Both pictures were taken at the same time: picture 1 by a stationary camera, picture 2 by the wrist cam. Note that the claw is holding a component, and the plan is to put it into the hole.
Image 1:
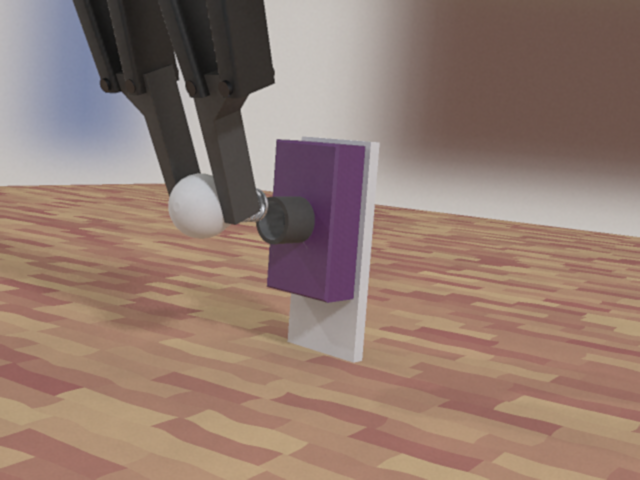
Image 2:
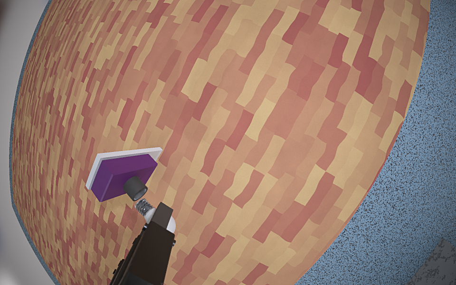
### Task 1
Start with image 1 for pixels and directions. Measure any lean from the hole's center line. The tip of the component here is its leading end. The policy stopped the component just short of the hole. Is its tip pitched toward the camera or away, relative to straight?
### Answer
Its tip is pitched away from the camera.

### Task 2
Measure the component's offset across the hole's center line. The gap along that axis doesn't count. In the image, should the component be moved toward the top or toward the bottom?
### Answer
Bottom

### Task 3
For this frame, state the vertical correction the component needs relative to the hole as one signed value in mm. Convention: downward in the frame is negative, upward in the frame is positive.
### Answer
-5.7 mm

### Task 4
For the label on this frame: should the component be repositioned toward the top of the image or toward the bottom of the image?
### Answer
Bottom

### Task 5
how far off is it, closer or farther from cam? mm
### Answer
farther, 0.9 mm

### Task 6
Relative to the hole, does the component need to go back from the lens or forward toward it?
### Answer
Forward toward the lens, 0.9 mm.
